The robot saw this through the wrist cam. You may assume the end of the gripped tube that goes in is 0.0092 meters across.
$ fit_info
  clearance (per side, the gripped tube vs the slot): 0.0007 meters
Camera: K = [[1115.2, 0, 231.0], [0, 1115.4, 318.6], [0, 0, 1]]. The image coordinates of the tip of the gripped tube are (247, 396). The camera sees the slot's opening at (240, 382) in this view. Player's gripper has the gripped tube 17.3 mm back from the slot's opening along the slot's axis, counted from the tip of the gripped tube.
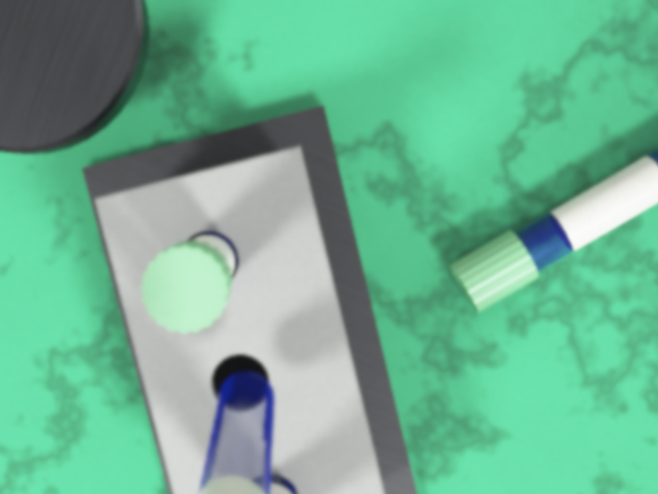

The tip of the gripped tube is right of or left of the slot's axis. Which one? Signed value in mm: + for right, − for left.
1.8
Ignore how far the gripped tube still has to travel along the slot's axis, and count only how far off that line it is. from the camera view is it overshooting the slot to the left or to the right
to the right
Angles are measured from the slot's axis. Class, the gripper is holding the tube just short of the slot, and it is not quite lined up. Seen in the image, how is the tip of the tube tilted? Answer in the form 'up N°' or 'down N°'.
up 7°
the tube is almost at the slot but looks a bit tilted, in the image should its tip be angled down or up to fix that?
its tip should be angled down.
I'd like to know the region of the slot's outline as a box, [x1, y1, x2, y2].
[211, 353, 269, 411]
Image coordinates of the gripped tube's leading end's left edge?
(222, 396)
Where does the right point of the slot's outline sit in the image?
(269, 383)
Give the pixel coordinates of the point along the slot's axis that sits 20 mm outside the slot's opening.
(235, 405)
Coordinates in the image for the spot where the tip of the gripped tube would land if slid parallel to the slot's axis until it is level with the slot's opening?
(250, 377)
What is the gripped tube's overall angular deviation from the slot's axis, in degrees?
7°
